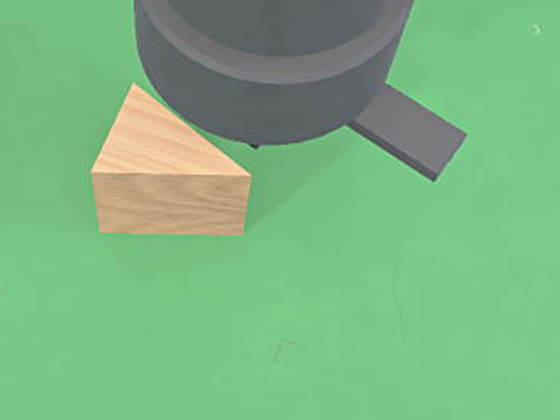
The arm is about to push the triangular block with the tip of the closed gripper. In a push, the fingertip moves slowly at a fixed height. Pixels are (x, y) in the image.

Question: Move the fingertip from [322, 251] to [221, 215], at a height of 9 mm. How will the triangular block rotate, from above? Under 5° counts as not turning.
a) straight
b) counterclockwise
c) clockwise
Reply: a
